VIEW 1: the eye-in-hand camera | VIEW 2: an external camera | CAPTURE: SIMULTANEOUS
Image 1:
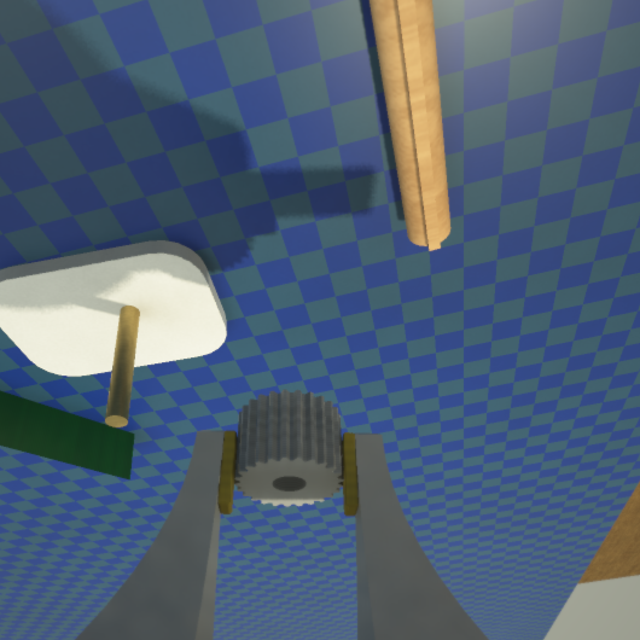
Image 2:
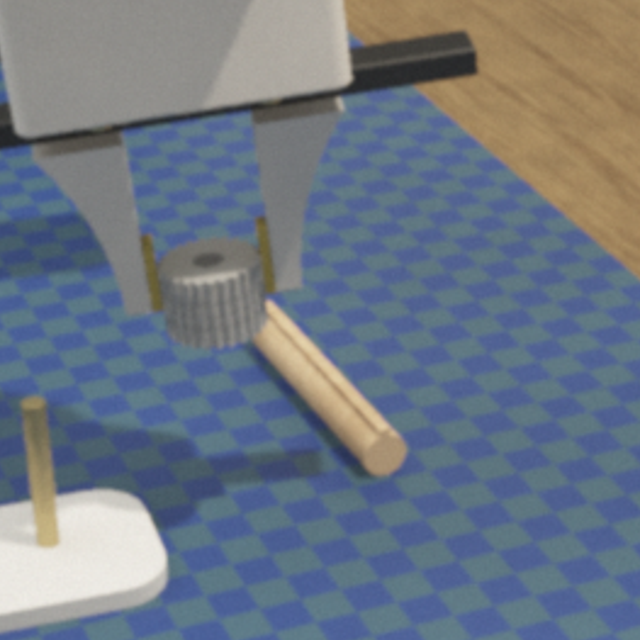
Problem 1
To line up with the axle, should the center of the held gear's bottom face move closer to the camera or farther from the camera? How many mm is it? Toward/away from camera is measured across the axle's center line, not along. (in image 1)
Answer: farther, 17 mm
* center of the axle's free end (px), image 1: (116, 421)
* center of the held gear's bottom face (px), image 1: (289, 418)
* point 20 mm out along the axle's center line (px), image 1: (106, 499)
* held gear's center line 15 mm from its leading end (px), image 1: (289, 481)
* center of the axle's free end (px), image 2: (33, 403)
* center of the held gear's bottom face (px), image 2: (217, 324)
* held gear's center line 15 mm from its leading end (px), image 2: (209, 262)
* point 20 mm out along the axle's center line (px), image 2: (23, 319)
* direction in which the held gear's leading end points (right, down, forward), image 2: [0.12, 0.84, 0.52]
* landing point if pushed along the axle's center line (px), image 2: (219, 362)
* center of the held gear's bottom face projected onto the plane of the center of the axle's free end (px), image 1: (286, 384)

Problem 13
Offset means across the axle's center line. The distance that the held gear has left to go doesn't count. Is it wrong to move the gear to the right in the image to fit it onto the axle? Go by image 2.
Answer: Yes
